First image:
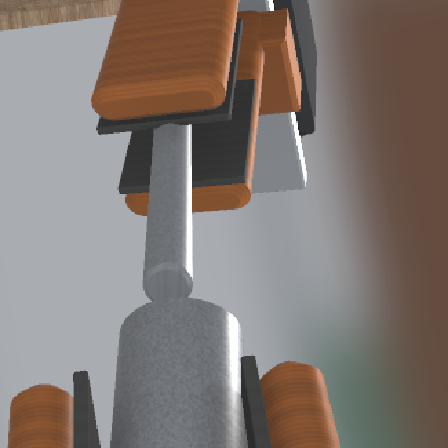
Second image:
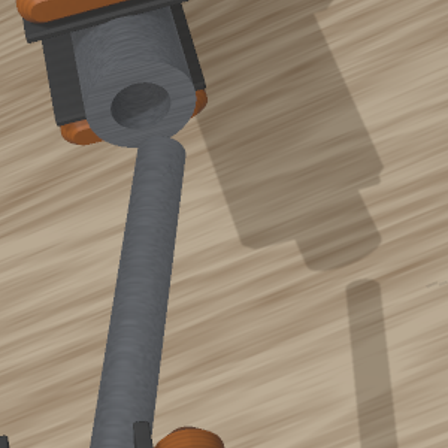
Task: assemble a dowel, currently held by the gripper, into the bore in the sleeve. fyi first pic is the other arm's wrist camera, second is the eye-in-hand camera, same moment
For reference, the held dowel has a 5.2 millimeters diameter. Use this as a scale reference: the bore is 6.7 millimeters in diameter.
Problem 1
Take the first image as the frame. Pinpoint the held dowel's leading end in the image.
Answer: (167, 287)

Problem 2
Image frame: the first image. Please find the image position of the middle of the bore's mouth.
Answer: (181, 339)

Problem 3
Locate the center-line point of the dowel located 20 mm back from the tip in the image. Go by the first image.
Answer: (170, 200)

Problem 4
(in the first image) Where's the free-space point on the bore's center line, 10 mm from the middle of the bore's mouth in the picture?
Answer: (182, 266)

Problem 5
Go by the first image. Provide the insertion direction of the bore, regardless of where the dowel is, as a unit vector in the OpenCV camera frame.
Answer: [-0.04, 0.64, -0.77]

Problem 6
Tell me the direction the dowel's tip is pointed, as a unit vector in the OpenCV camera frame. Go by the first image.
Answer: [-0.03, 0.40, -0.91]

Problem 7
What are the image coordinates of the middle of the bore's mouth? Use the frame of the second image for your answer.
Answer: (140, 106)

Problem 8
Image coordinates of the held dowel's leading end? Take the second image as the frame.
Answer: (162, 149)

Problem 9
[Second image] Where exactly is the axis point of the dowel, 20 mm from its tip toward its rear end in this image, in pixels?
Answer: (140, 301)

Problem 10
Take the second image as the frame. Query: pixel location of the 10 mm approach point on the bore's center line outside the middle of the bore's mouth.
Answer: (155, 167)

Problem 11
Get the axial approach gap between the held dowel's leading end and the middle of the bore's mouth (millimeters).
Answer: 6.0

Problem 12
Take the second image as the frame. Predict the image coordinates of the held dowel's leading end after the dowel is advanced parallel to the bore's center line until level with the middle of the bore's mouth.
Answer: (152, 113)

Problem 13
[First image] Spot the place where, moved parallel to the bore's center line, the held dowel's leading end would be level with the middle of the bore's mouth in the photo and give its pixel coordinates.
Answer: (166, 332)

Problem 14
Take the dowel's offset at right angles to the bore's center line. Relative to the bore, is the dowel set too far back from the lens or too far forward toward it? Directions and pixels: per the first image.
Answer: Too far forward toward the lens, 1.0 mm.

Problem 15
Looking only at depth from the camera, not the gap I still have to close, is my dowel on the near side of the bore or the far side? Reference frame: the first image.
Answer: It's on the near side.

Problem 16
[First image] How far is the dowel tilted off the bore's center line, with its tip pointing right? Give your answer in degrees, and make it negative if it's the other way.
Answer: 0

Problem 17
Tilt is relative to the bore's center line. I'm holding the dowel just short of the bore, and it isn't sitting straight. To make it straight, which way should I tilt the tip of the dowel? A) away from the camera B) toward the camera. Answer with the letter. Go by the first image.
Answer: A

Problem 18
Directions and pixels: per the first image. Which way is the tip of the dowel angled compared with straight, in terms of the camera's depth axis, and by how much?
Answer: Toward the camera, 16°

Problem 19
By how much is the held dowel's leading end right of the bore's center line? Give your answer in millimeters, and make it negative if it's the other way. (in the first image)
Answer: -1.5
